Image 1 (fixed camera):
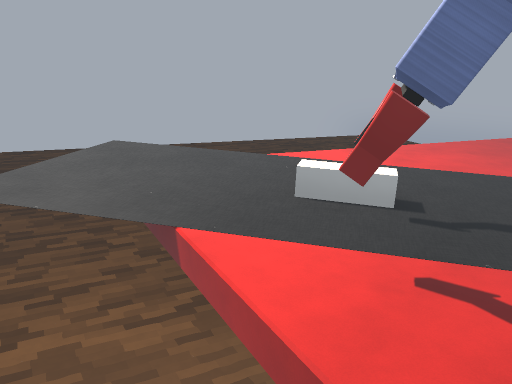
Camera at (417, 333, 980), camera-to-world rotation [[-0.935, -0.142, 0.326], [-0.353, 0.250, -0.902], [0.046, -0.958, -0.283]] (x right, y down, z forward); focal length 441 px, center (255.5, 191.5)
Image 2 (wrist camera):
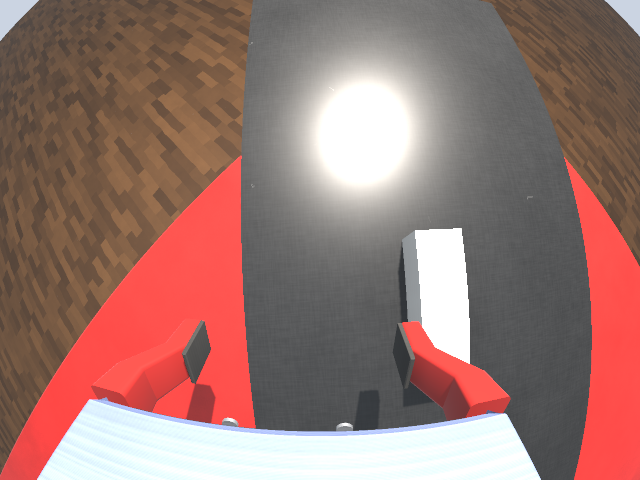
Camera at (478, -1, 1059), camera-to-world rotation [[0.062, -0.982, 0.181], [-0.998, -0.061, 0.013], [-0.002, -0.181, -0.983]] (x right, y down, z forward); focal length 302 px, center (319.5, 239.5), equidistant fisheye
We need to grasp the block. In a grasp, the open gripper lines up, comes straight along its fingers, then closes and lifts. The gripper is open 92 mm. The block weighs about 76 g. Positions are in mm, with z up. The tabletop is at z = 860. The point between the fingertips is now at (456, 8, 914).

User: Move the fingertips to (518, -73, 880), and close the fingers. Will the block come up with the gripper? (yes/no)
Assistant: yes

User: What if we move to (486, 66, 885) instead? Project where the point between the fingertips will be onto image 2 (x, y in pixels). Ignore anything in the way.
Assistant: (211, 273)

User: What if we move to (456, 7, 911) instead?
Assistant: (303, 338)

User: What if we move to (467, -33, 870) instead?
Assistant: (371, 315)
